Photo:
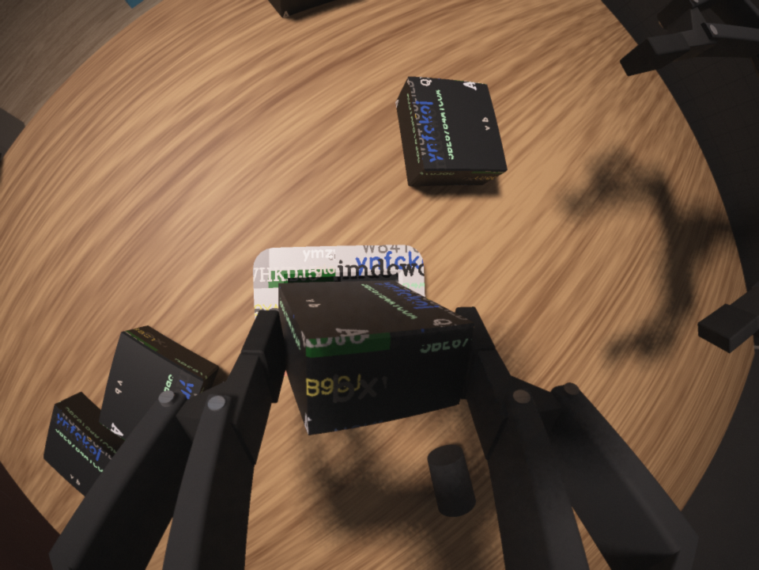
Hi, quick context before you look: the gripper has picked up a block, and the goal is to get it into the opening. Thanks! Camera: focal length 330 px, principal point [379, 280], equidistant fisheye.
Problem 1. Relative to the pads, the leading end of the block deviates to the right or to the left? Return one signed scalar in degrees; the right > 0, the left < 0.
-21
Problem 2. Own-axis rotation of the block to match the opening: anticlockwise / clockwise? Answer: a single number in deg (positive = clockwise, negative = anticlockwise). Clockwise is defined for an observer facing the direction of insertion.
-2
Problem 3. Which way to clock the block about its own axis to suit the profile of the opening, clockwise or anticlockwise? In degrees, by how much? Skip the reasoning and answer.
2° anticlockwise
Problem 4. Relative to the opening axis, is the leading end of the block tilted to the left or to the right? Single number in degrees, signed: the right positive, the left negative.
-13
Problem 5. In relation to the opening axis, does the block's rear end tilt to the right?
Yes
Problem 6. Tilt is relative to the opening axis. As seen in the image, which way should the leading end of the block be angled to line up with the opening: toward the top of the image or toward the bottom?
bottom
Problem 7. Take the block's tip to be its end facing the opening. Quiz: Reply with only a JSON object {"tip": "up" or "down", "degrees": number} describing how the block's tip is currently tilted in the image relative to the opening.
{"tip": "up", "degrees": 14}
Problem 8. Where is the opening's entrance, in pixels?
[345, 310]
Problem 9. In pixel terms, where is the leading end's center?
[336, 314]
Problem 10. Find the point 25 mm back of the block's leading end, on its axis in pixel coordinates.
[356, 336]
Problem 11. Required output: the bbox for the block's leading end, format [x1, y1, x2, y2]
[280, 282, 390, 347]
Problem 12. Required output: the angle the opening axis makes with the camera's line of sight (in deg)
7
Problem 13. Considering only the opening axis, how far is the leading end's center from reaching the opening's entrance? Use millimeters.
Can't tell exactly when looking along the axis: about 7 to 24 mm. A side view would settle it.
